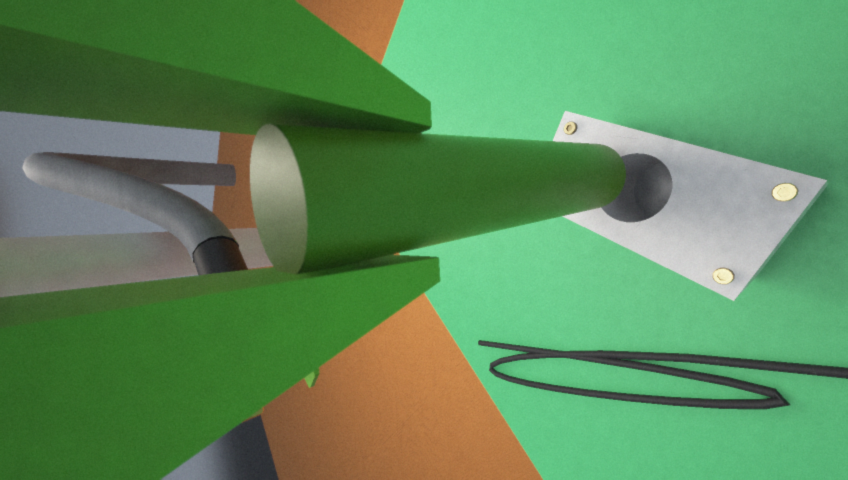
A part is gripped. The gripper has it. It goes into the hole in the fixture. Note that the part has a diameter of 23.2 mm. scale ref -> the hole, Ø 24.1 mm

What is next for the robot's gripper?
Tilt the part's tail end 4.5° toward the top of the picture, pivoting on its tip. Shift the part 0.3 cm toward the bottom of the picture and 1.1 cm to the near side. Then guide it straight in.
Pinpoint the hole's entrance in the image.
(631, 188)
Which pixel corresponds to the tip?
(590, 177)
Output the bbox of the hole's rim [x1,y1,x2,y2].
[596, 153, 672, 222]
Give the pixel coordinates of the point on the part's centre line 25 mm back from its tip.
(556, 179)
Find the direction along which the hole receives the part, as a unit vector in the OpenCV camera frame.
[0.76, -0.08, 0.65]
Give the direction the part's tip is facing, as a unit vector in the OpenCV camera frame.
[0.75, -0.16, 0.64]
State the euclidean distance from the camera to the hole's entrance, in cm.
14.5 cm
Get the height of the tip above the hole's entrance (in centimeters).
0.8
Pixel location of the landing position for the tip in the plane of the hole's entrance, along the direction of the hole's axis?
(599, 177)
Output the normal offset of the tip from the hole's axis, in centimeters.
1.2
